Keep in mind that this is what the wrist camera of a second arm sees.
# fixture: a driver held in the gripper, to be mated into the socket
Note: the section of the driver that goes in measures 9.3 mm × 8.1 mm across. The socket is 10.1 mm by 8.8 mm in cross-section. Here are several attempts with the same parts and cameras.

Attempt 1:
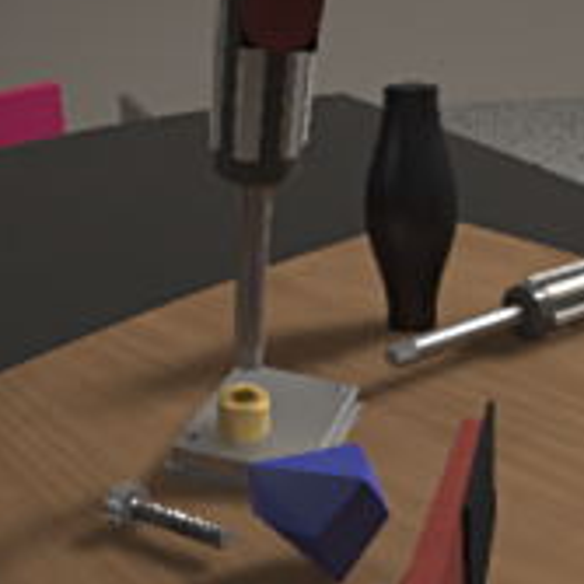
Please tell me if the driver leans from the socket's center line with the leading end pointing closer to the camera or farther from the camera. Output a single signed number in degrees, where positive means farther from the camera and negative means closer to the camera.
+7
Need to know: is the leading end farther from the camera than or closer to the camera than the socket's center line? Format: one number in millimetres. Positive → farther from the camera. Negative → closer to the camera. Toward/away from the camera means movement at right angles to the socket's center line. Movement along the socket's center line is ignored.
+4.2
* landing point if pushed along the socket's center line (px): [247, 389]

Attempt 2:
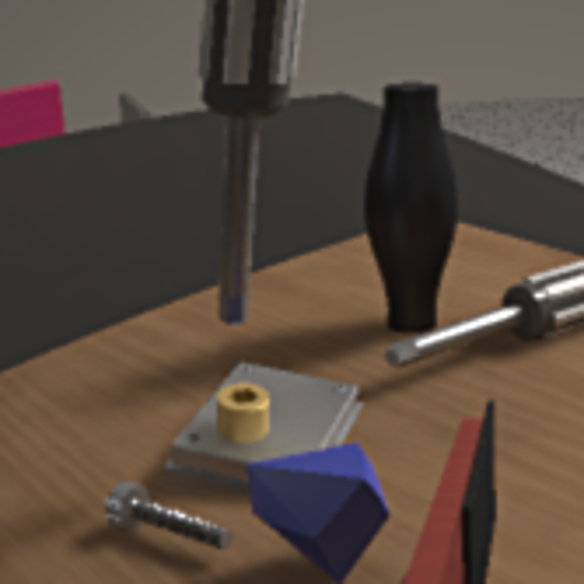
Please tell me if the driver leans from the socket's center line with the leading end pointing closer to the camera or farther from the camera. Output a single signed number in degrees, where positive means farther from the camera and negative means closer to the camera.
0
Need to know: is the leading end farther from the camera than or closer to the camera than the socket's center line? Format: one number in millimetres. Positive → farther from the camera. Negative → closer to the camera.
+1.6
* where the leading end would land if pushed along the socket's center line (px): [231, 393]

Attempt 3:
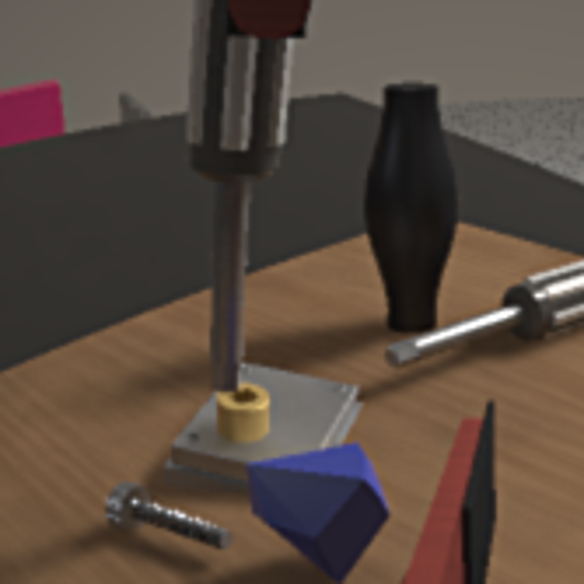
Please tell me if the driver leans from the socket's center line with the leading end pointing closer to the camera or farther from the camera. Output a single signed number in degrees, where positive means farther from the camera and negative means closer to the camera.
0
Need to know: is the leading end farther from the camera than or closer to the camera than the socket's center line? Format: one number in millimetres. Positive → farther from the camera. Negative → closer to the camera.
-16.9
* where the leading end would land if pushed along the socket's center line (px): [225, 424]

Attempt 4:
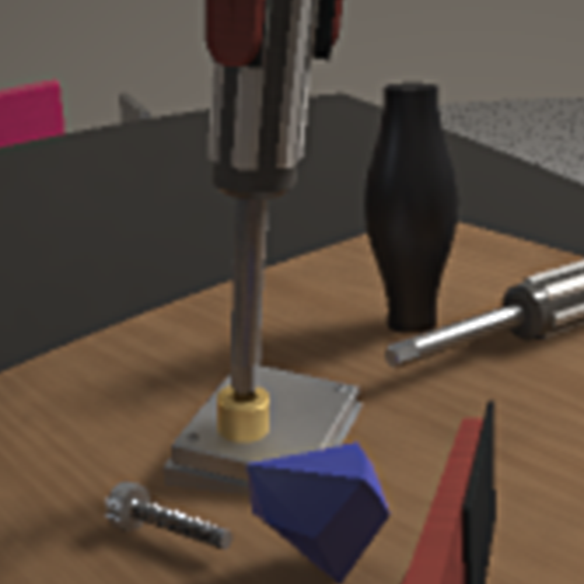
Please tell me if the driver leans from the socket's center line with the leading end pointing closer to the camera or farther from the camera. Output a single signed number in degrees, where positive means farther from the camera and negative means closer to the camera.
0
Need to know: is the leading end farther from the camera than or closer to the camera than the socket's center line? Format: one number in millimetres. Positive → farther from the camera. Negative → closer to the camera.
+0.2
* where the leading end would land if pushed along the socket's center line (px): [244, 395]

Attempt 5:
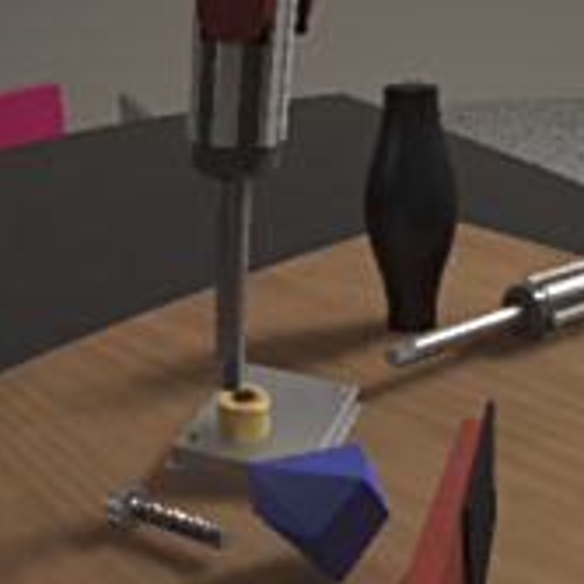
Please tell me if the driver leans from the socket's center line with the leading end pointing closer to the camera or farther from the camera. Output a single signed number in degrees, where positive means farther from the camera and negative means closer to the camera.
-4
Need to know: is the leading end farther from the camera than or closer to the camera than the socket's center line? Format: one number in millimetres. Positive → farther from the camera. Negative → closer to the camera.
-11.4
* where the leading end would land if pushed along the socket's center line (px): [229, 414]

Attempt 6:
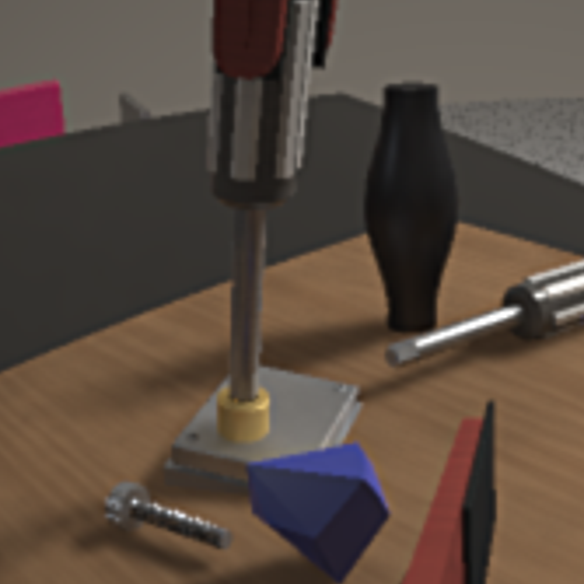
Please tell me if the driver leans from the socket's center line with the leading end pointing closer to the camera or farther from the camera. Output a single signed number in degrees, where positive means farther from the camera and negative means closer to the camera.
0
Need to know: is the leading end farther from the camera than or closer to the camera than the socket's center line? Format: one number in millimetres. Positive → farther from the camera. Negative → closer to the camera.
-0.1
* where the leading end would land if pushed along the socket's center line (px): [243, 396]

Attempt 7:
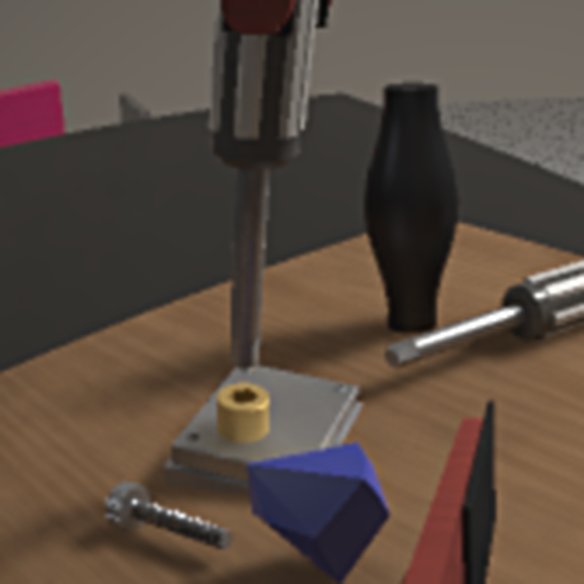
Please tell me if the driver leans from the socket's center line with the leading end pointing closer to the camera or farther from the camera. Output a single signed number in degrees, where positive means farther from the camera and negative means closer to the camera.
0
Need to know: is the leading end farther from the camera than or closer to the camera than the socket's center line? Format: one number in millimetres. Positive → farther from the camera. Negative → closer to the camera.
0.0
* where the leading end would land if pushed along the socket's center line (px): [243, 396]

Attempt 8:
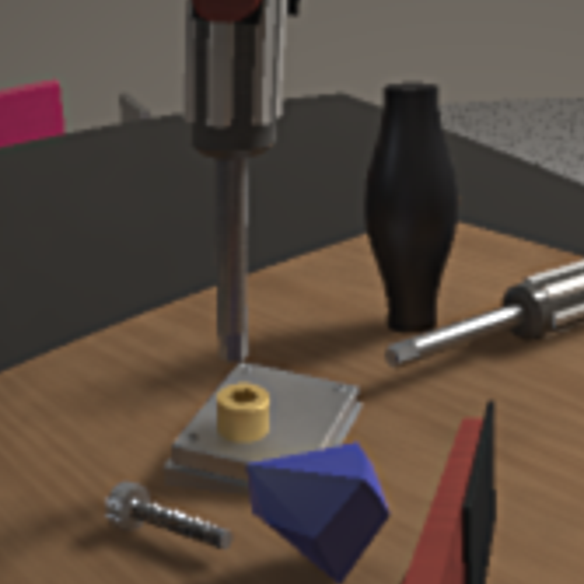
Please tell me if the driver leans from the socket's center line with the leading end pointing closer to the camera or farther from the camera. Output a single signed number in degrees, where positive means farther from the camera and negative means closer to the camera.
-1
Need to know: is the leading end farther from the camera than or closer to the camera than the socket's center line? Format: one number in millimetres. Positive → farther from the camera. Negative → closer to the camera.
-0.9
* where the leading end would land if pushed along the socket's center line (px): [232, 397]
